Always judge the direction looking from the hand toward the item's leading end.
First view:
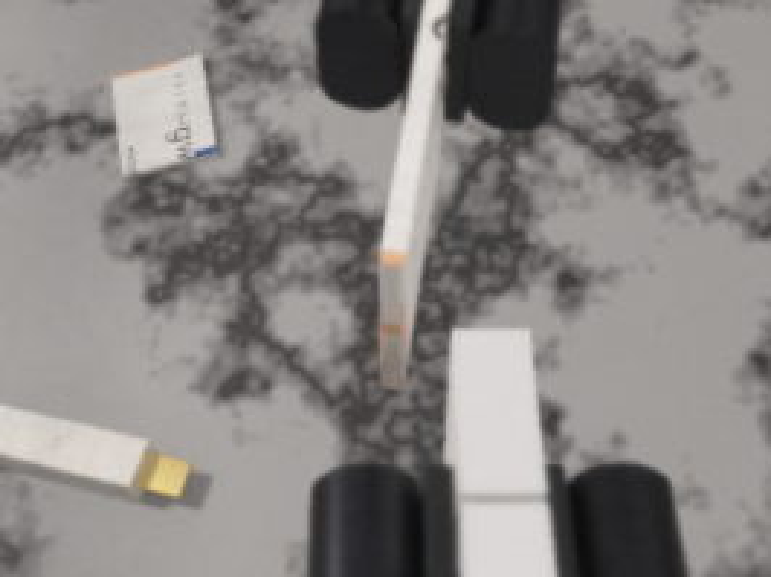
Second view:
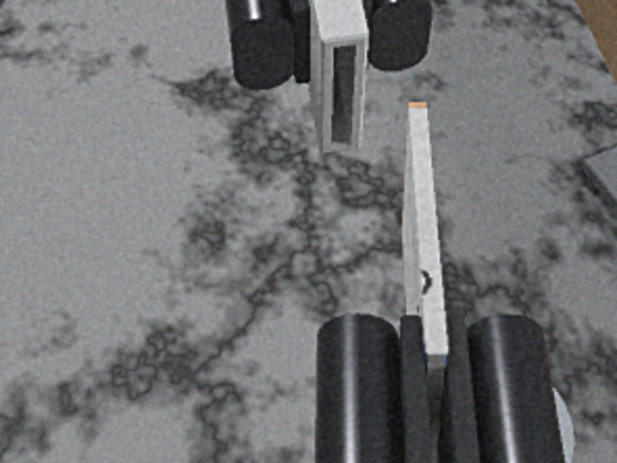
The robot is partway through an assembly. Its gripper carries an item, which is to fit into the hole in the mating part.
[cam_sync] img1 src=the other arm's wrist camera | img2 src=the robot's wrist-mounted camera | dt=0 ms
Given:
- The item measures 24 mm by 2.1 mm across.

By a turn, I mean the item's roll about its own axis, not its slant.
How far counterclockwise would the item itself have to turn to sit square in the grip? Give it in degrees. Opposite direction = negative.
0.0

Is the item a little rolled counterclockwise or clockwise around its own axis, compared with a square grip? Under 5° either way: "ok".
ok
